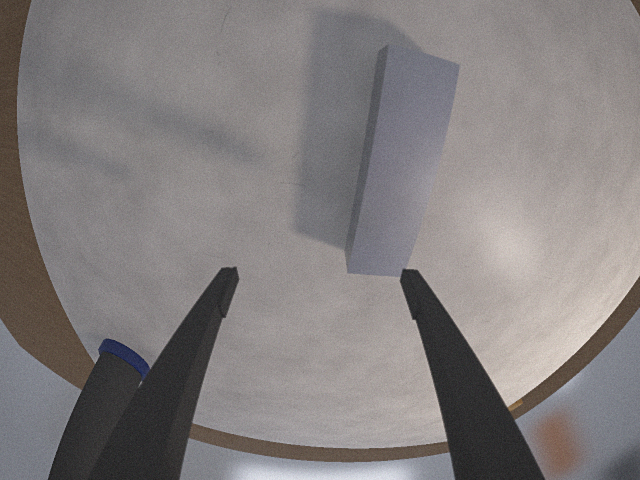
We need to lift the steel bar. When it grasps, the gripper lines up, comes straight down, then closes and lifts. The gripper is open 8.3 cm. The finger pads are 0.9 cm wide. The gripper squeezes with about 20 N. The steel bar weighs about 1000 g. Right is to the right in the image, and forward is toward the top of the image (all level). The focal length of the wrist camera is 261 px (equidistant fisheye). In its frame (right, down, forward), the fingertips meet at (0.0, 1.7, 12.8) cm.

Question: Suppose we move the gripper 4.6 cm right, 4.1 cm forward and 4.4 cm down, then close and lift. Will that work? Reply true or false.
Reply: true
